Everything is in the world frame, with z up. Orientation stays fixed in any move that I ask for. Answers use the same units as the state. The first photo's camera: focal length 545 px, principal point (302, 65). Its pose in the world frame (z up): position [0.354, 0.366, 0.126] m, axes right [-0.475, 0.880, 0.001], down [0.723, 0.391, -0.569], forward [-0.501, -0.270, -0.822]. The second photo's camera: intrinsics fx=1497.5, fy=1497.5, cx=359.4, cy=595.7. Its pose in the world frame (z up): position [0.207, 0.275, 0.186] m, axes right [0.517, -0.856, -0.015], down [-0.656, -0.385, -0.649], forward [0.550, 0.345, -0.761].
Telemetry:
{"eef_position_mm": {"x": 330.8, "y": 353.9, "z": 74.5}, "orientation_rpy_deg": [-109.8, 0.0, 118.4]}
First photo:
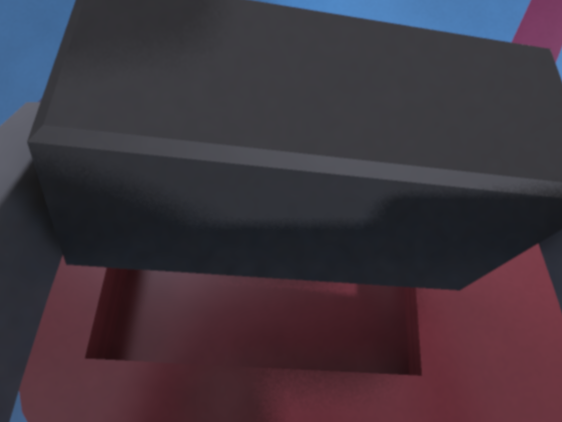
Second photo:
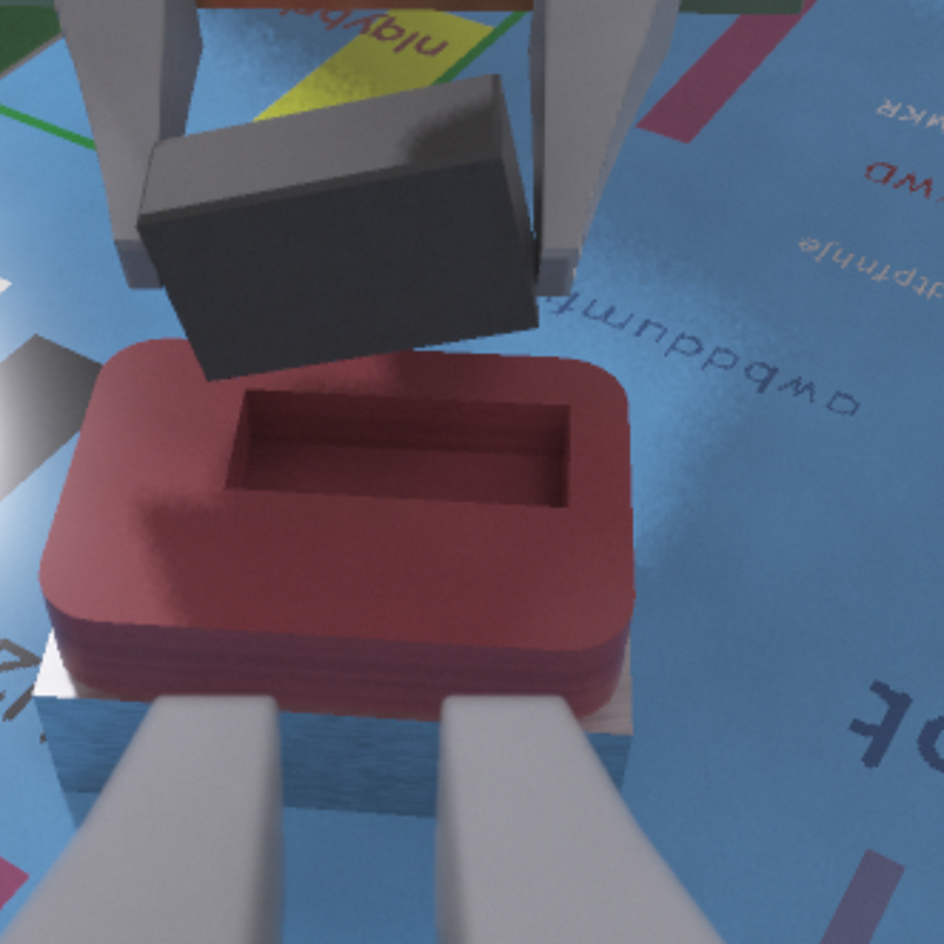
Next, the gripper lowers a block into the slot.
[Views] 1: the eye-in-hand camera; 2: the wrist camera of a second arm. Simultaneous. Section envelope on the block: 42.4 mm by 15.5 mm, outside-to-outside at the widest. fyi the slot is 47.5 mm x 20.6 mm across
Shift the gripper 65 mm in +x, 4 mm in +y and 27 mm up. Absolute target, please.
{"x": 395.8, "y": 357.9, "z": 101.5}
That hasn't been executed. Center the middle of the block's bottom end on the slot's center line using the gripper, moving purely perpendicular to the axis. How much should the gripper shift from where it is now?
{"x": 4.4, "y": -1.7, "z": 0.0}
